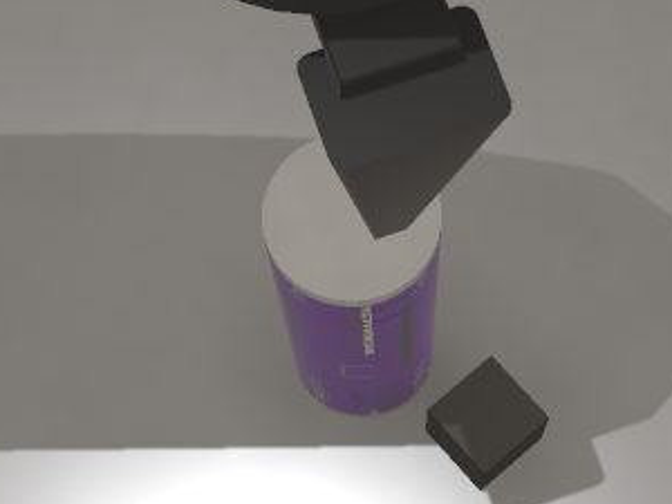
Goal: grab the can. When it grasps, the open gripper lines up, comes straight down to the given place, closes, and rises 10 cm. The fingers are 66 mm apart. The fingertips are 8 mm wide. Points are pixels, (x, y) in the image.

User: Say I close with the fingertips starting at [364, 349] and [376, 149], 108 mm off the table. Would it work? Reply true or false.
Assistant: true
